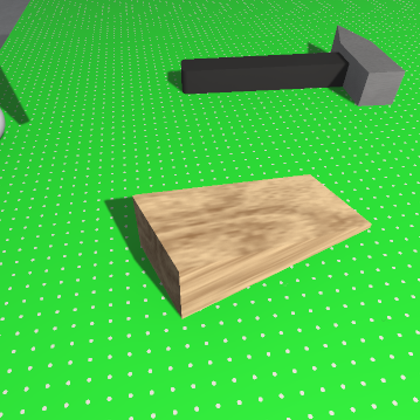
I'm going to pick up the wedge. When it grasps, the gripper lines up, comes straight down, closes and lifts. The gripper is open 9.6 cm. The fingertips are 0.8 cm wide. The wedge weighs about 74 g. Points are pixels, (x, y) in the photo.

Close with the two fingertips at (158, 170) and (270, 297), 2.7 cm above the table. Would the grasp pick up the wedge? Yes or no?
Yes
